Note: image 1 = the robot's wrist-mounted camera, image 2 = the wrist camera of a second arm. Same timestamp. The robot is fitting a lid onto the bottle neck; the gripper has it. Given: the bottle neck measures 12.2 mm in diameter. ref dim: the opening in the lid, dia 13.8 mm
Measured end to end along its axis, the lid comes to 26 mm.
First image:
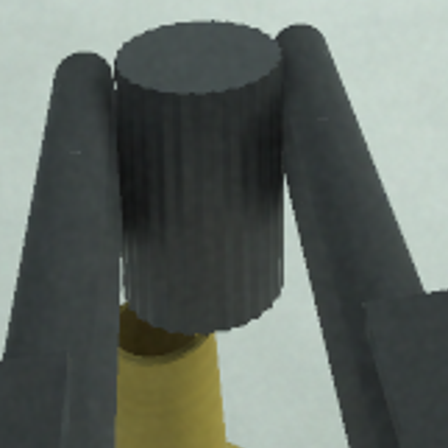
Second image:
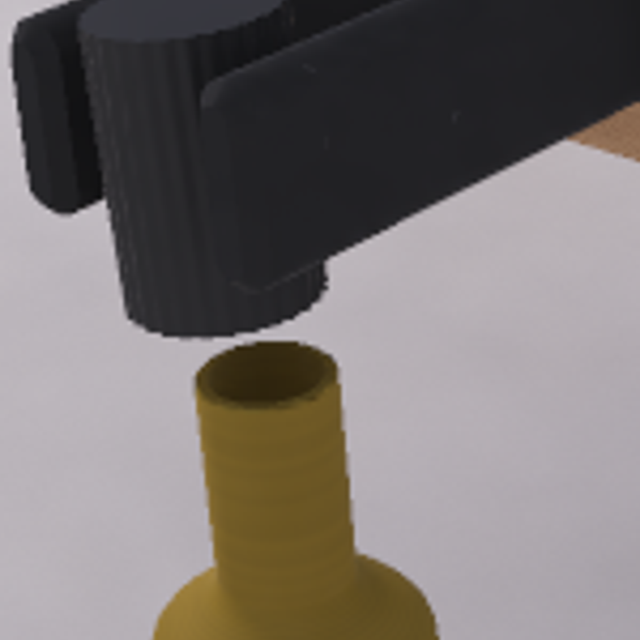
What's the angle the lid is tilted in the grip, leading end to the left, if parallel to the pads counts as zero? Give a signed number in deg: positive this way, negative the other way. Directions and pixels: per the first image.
4
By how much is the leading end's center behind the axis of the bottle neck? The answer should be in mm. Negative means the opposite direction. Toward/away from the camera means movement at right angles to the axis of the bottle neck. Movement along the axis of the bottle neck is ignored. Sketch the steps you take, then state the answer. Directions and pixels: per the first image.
The first image: leading end at (204, 279), bottle neck at (158, 323)
The second image: leading end at (226, 294), bottle neck at (265, 373)
Let g be the gap along the axis, d the offset away from the first image's camera, and s the offset to the right in the first image
s ≈ 5.4 mm
In the first image it looks 3.3 mm out along the axis: 0.81 g + 0.59 d - 0.01 s = 3.3
In the second image it looks 7.0 mm out along the axis: 0.88 g - 0.32 d + 0.35 s = 7.0
Solving: g = 5.3 mm, d = -1.5 mm
Answer: -1.5
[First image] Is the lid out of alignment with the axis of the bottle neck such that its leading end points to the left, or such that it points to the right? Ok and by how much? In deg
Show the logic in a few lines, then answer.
Leading end at (204, 279)
20 mm back along its center line: (199, 106)
If it were straight, that would be at (186, 106)
The difference has a component of 13.0 px to the right
At about 9.61 px/mm, that's 13.0 / 9.61 = 1.4 mm
Its rear end leans asin(1.4 / 20) = 4° that way, so its leading end points to the left
Answer: Left, 4°
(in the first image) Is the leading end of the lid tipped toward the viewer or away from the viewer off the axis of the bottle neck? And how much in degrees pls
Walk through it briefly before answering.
If it were straight, the lid would be seen about 55° from end-on
It's seen about 55° from end-on
Its rear end leans 55 - 55 = 0°
Answer: 0°
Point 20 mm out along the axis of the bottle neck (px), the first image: (139, 154)
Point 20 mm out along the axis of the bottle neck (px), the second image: (242, 156)
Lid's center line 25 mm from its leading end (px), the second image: (183, 15)
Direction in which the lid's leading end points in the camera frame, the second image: [0.16, 0.93, 0.34]
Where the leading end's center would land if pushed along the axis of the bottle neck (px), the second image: (232, 349)
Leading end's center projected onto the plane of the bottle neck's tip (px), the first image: (208, 323)
